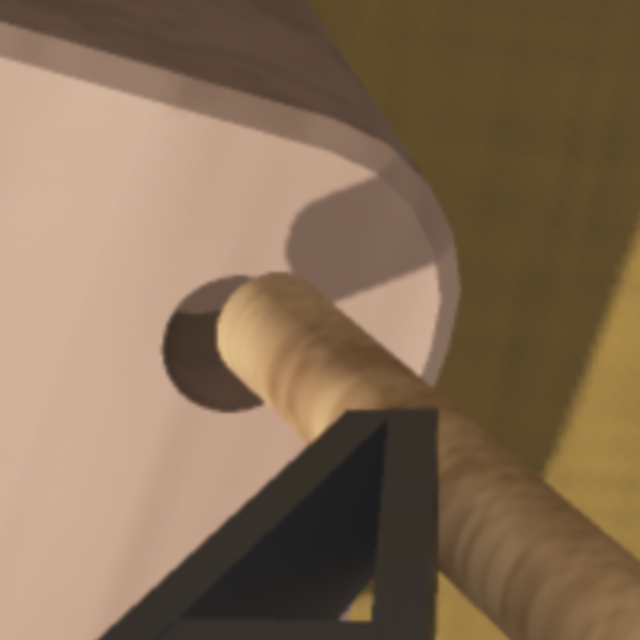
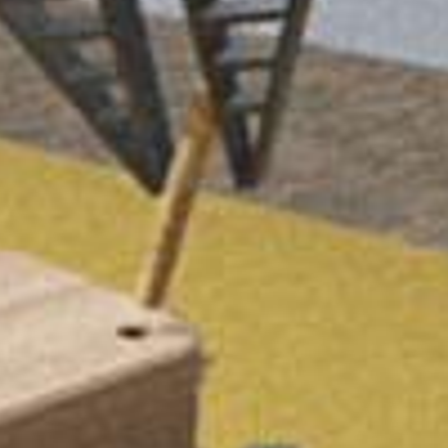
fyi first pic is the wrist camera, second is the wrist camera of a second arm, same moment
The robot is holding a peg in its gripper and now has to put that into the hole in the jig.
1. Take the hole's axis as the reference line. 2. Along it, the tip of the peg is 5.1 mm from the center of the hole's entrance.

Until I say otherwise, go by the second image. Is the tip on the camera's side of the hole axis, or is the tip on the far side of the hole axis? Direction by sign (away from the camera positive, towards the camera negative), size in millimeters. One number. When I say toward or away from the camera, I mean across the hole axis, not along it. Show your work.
The second image: tip at (148, 302), hole at (135, 332)
The first image: tip at (270, 326), hole at (234, 344)
Let g be the gap along the axis, d the offset away from the second image's camera, and s the offset to the right in the second image
s ≈ 2.2 mm
In the second image it looks 5.5 mm out along the axis: 0.92 g + 0.39 d = 5.5
In the first image it looks -0.2 mm out along the axis: 0.39 g - 0.91 d - 0.14 s = -0.2
Solving: g = 5.1 mm, d = 2.1 mm
Answer: +2.1
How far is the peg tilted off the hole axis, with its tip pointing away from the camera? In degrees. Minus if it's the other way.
+8
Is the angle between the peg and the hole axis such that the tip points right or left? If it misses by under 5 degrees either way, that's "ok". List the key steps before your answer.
Tip at (148, 302)
30 mm back along its center line: (190, 158)
If it were straight, that would be at (155, 146)
The difference has a component of 35.9 px right
At about 5.69 px/mm, that's 35.9 / 5.69 = 6.3 mm
Its rear end leans asin(6.3 / 30) = 12° that way, so its tip points left
Answer: Left
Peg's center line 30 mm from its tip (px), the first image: (571, 598)
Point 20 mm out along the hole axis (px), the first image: (296, 513)
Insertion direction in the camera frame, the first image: [-0.25, -0.21, 0.95]
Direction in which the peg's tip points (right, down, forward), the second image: [-0.31, 0.88, 0.35]
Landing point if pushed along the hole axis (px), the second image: (147, 328)
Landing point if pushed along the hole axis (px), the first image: (255, 290)
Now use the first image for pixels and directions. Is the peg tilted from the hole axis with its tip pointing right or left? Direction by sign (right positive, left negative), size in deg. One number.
-13
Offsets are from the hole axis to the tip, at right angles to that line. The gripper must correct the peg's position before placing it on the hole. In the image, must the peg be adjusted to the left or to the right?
To the left
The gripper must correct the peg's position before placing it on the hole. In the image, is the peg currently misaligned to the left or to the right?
To the right
